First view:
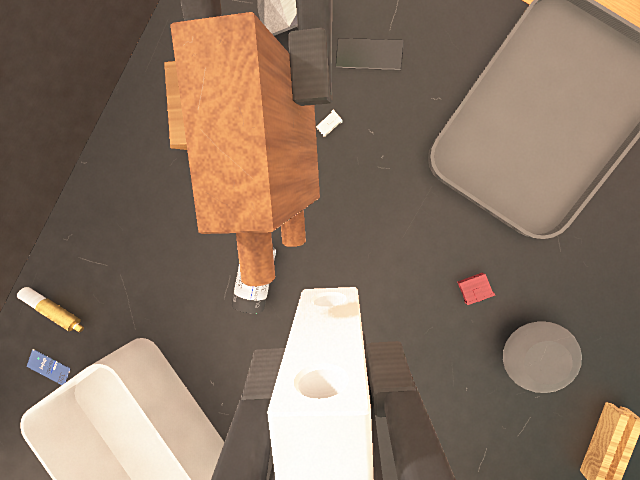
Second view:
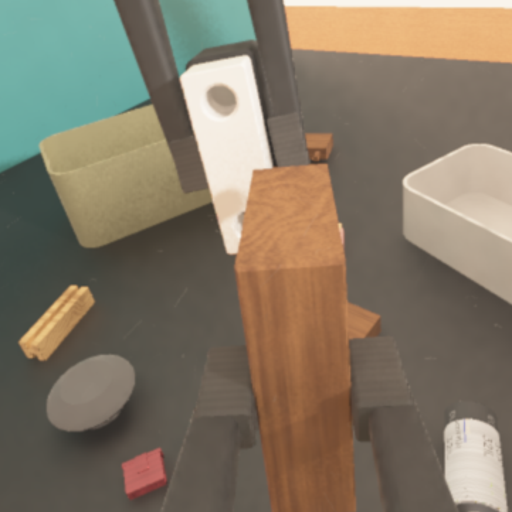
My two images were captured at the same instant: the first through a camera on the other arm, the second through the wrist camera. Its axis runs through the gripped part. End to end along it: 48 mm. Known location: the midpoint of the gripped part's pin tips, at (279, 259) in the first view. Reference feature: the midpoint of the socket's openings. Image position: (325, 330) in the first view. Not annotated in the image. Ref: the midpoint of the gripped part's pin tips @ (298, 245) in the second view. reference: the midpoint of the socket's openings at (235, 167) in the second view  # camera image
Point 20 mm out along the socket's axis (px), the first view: (319, 239)
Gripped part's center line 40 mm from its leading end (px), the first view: (265, 96)
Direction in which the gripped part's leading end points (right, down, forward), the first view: [0.06, 0.98, 0.21]
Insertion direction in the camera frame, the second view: [0.00, -0.40, 0.92]
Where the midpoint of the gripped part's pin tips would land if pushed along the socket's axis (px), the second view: (297, 225)
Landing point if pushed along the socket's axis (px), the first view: (283, 297)

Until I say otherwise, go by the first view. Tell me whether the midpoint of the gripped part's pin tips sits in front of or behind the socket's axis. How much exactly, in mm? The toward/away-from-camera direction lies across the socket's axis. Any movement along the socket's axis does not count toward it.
Behind, 20.2 mm

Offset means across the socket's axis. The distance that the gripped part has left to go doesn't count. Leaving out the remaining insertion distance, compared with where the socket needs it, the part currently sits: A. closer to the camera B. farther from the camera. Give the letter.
B

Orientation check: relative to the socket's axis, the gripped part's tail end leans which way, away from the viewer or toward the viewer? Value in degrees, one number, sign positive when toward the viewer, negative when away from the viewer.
-1

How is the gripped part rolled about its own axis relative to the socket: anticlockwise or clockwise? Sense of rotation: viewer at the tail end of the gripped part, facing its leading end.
Clockwise

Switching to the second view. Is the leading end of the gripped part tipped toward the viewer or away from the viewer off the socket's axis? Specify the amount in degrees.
Toward, 1°

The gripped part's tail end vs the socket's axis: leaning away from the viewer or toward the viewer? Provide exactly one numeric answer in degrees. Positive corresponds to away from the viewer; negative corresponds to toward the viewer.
+1

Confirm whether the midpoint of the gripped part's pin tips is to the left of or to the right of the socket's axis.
Right
